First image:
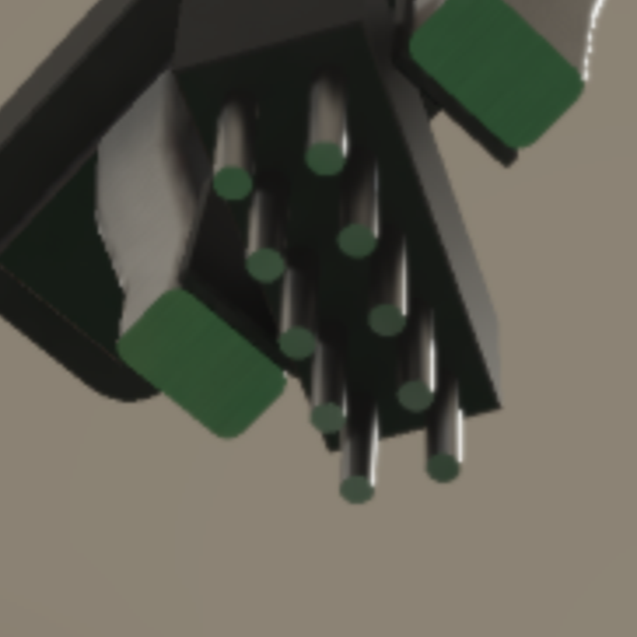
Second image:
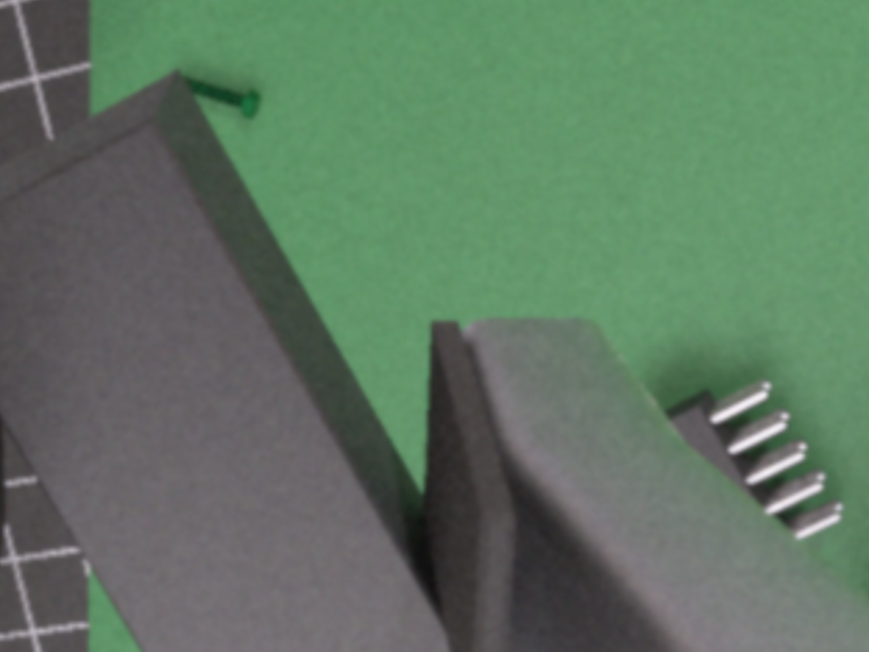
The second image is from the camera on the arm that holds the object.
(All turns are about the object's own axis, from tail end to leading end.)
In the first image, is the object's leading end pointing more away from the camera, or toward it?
toward
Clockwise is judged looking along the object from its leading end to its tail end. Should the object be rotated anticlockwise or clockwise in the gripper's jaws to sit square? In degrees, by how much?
anticlockwise, 30°
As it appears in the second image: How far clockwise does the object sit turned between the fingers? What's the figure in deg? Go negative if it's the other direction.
-30
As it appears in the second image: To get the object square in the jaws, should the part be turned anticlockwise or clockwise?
clockwise
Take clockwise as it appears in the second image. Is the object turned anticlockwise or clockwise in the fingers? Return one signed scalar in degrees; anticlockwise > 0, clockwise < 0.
30
